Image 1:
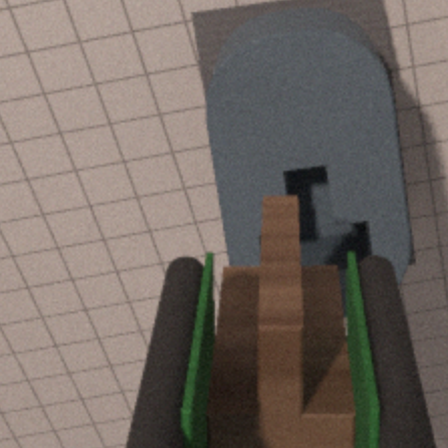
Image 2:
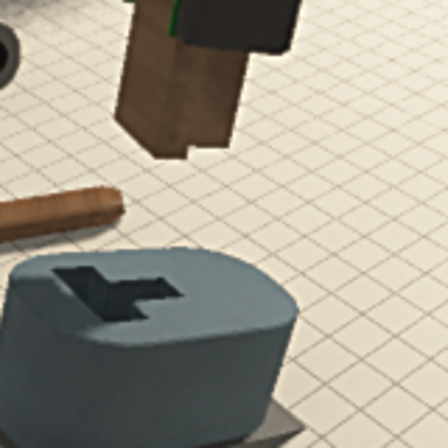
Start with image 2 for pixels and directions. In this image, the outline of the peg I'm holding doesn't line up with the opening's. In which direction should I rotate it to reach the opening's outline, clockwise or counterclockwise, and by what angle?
Counterclockwise, 8°.
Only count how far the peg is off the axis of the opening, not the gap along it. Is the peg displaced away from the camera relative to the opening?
Yes
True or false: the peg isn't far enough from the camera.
False
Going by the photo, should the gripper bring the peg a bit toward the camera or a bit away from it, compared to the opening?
A bit toward the camera, 7 mm.
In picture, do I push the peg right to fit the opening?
No
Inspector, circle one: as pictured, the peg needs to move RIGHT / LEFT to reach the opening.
Left
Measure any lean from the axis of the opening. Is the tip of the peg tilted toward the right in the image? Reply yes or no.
yes
